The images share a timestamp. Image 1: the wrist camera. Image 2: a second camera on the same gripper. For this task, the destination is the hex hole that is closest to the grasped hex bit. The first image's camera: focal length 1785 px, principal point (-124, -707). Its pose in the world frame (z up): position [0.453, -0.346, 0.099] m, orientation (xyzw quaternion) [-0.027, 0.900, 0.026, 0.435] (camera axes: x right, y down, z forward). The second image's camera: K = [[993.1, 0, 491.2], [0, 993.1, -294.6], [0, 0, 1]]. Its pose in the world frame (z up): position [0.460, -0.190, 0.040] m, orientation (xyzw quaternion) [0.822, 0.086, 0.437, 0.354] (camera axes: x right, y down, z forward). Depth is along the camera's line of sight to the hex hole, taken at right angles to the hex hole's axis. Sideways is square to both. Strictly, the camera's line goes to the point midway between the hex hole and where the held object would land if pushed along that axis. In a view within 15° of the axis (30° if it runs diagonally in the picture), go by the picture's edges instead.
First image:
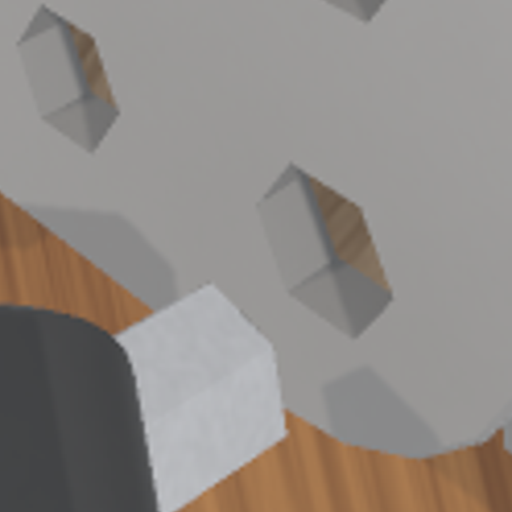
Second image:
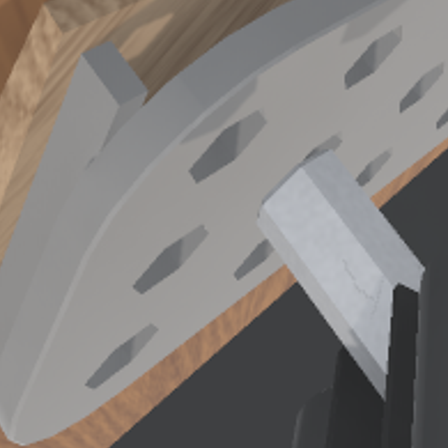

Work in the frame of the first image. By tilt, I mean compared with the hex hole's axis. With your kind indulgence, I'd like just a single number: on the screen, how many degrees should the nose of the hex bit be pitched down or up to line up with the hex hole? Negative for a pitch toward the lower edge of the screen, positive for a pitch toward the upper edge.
+2.6°
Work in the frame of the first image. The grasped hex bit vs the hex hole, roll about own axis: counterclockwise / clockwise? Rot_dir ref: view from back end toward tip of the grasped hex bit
Clockwise
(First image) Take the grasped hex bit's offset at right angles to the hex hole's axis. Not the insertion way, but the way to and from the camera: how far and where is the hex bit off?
3.0 mm too far from the camera
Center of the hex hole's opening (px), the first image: (322, 250)
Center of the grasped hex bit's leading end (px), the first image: (231, 363)
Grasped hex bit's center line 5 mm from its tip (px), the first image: (170, 402)
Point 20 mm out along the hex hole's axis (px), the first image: (75, 421)
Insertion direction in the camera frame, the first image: [0.79, -0.12, 0.61]
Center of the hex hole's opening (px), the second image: (229, 145)
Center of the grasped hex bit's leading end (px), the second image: (290, 181)
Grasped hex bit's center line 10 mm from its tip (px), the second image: (357, 269)
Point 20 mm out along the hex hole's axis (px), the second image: (359, 313)
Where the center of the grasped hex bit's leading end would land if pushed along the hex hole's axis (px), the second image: (243, 121)
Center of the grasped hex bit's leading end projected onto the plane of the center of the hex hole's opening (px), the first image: (316, 303)
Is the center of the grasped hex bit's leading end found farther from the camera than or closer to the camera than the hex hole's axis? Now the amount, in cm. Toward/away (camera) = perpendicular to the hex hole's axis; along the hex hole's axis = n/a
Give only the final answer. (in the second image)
Closer, 0.28 cm
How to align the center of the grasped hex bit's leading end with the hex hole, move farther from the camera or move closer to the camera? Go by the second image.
Farther
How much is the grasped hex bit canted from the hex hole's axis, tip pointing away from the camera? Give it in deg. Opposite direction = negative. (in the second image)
-3.1
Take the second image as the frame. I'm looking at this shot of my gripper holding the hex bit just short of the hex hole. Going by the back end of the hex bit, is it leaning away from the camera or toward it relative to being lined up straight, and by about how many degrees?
Away from the camera, 3.1°
